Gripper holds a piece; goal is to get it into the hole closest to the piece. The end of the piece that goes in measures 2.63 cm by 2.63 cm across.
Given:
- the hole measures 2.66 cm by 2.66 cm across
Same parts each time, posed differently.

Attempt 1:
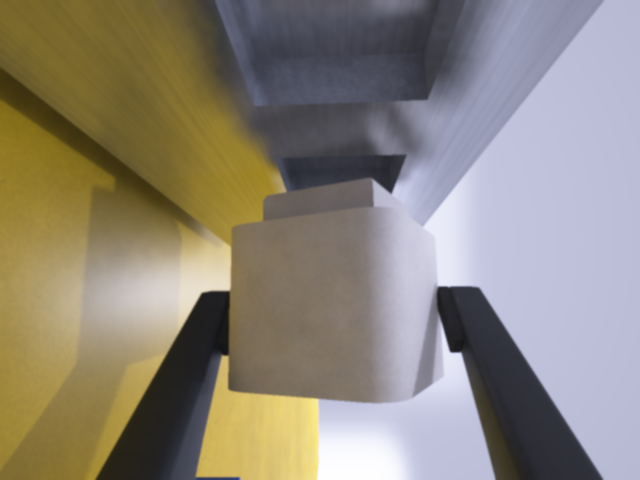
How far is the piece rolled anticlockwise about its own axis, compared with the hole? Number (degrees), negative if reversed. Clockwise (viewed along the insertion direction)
25
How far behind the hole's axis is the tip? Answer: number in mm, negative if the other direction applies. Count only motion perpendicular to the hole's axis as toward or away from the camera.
4.6
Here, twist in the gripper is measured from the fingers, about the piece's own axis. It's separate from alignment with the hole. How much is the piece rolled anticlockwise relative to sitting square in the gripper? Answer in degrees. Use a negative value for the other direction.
25
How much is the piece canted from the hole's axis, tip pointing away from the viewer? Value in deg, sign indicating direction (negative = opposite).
-2
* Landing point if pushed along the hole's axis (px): (339, 186)

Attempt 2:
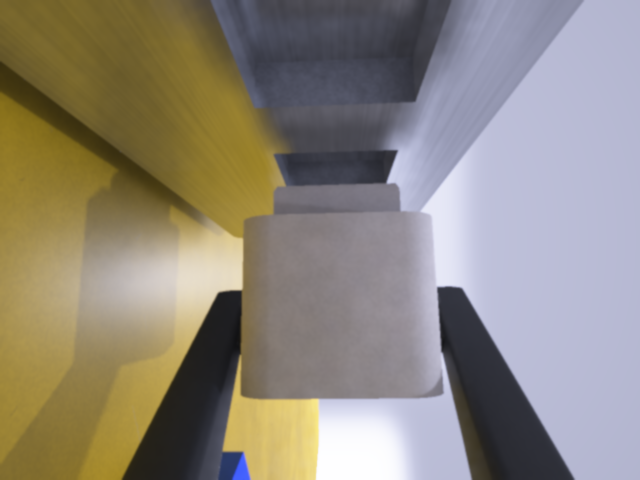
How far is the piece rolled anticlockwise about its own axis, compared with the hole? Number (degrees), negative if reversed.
0
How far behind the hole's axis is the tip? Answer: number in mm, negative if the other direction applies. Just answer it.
0.0
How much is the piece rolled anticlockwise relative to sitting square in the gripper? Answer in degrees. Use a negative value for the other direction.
0
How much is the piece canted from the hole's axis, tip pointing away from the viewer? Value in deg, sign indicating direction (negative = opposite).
0
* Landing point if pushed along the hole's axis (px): (335, 173)

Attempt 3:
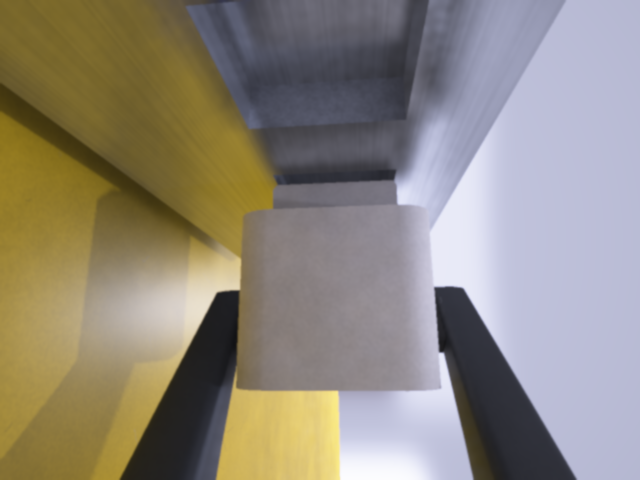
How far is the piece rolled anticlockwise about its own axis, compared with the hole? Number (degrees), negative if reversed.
0
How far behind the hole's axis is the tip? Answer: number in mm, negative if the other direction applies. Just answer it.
-0.1
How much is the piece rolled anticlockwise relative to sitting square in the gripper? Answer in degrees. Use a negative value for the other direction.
3
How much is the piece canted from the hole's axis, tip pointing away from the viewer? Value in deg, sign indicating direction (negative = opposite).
-1
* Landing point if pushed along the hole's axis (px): (337, 194)

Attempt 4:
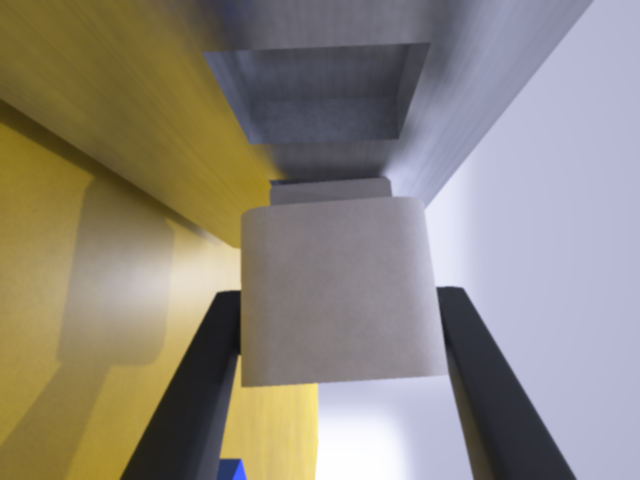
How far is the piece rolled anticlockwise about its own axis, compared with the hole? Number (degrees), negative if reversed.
0
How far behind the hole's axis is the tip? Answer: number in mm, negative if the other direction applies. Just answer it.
-3.5
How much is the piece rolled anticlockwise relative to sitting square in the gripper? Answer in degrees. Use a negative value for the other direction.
0
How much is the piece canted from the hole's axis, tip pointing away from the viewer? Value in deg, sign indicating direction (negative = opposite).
7
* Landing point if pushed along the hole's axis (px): (330, 191)

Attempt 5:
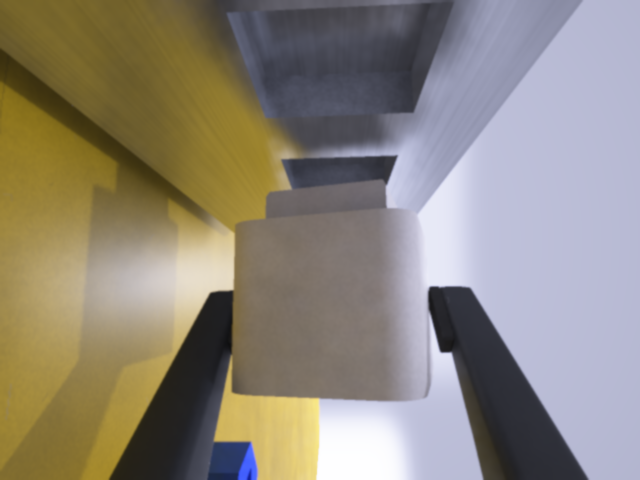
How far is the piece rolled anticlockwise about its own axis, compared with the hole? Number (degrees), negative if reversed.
15
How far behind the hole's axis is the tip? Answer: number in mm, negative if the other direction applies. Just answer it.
-5.8
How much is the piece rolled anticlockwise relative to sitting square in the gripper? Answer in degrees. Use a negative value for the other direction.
15
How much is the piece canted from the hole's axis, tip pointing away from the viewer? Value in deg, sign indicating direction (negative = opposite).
0
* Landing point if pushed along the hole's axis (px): (338, 168)

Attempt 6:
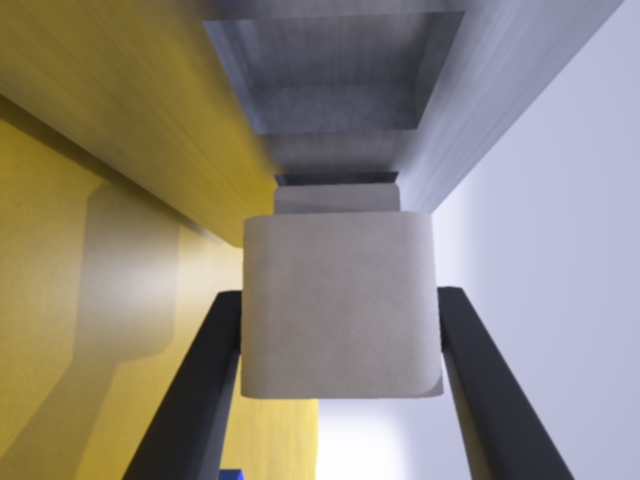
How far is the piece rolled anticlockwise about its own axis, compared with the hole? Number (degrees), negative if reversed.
0
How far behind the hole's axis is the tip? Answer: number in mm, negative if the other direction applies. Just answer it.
-0.1
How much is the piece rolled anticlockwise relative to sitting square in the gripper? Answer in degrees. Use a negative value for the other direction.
0
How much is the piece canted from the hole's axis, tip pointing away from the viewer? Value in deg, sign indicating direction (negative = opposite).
0
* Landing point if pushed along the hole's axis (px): (336, 191)

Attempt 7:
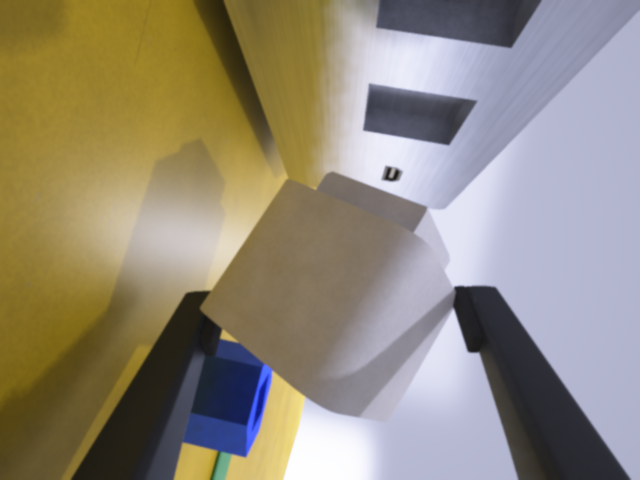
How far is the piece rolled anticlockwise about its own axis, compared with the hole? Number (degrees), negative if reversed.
27
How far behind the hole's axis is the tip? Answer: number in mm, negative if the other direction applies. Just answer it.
-10.4
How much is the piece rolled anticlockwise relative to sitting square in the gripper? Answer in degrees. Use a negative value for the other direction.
27
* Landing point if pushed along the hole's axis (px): (413, 97)

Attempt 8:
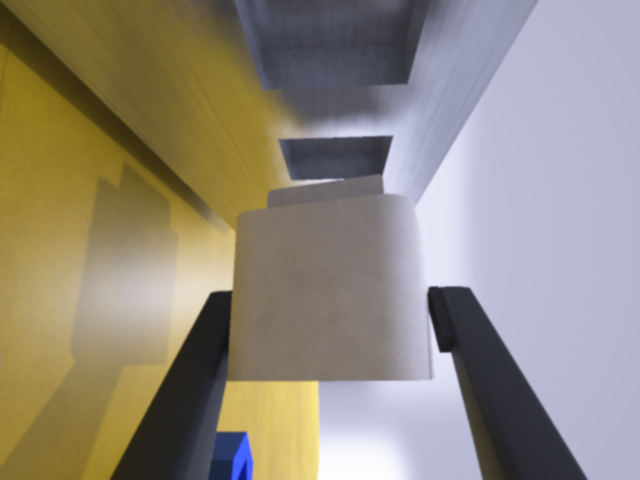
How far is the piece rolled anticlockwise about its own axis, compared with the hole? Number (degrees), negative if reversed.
15
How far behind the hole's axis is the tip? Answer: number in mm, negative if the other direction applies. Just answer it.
-2.9
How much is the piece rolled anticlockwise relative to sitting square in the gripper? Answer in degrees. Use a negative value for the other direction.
15
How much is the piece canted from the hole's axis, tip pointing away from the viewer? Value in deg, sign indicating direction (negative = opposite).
5
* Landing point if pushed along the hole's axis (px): (337, 156)
